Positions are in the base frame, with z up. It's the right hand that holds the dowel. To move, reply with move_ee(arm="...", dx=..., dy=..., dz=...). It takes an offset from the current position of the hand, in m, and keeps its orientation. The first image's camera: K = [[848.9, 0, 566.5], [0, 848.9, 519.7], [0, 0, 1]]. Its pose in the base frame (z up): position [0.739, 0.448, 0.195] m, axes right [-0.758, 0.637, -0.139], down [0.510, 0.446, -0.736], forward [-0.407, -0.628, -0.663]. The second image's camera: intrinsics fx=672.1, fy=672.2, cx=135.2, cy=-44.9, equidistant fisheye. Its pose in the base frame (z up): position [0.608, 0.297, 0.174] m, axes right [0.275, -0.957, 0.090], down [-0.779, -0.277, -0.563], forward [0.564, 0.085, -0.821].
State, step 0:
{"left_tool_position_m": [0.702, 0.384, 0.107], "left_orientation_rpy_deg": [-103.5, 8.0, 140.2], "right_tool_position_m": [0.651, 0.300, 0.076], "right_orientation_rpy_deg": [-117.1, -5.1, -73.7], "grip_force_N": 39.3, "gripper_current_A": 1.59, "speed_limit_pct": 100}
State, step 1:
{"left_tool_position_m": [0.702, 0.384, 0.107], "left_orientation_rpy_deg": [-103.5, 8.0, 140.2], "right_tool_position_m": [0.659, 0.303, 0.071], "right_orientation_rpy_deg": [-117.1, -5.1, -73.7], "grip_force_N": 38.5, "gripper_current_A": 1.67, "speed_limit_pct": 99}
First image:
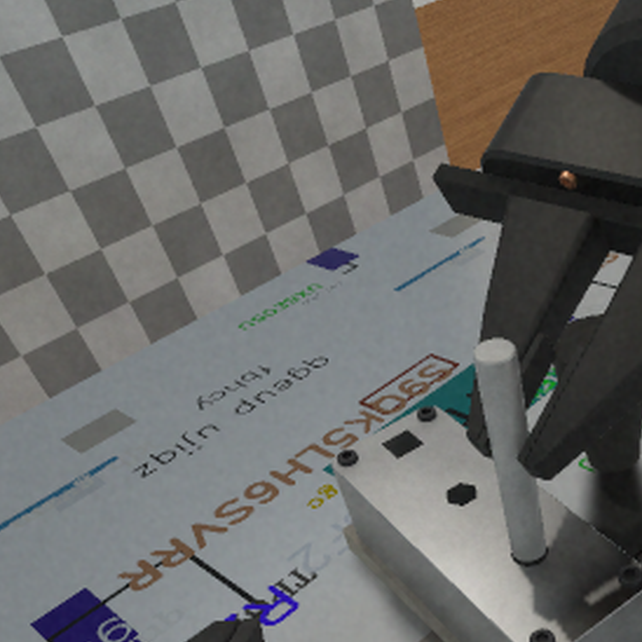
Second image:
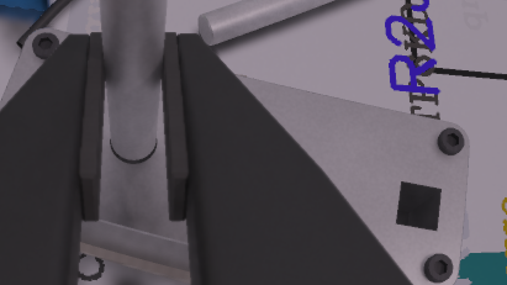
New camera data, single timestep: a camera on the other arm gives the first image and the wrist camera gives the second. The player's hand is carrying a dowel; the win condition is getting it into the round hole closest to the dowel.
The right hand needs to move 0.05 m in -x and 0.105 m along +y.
move_ee(arm="right", dx=-0.050, dy=0.105, dz=0.000)
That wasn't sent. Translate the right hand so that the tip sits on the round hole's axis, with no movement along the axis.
move_ee(arm="right", dx=0.000, dy=0.000, dz=0.000)
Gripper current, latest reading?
1.67 A
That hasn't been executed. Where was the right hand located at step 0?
[0.651, 0.300, 0.076]
